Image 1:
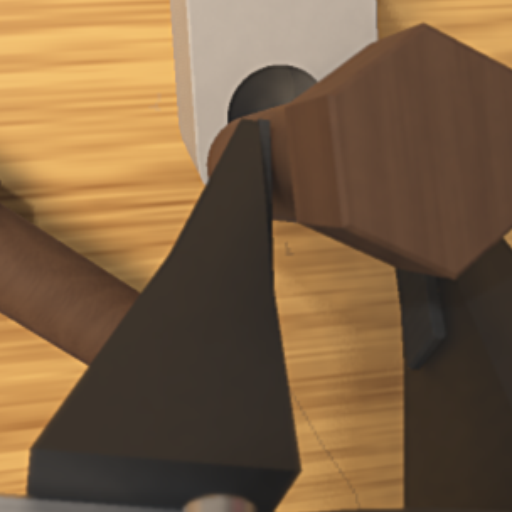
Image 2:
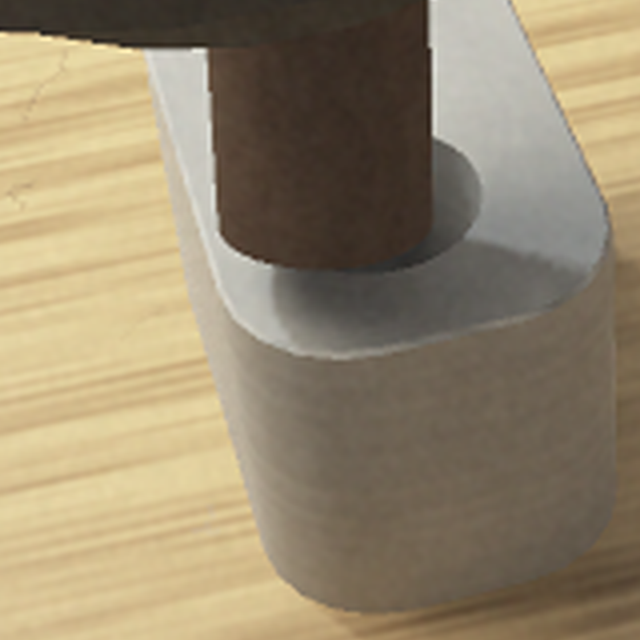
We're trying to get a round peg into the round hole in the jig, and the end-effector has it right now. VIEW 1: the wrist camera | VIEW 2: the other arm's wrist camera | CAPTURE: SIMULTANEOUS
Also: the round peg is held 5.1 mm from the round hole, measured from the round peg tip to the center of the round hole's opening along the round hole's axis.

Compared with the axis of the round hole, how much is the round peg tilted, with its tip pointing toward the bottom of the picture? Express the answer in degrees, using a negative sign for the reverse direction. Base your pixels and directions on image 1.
+15.0
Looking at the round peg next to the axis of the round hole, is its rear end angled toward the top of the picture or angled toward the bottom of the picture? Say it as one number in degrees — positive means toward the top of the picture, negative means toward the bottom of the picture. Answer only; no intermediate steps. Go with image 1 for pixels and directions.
+15.0
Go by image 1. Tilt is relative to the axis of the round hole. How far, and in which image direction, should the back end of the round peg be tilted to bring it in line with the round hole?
5.8° to the left
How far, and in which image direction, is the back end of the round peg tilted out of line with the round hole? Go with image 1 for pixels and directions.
5.8° to the right
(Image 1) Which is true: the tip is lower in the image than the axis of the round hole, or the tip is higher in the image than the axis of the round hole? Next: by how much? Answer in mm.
lower, 7.1 mm
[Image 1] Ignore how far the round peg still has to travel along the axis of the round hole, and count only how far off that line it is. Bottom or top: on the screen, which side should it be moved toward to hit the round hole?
top
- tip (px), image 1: (256, 166)
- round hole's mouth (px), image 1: (278, 116)
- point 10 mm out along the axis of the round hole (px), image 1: (292, 128)
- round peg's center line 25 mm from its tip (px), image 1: (308, 161)
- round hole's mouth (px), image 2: (373, 198)
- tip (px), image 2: (325, 220)
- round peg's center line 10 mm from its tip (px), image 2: (321, 99)
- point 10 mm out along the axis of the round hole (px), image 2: (363, 102)
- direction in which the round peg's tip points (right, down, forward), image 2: [0.01, 0.85, 0.53]
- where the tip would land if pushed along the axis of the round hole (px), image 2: (332, 268)
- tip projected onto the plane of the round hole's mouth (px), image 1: (251, 159)
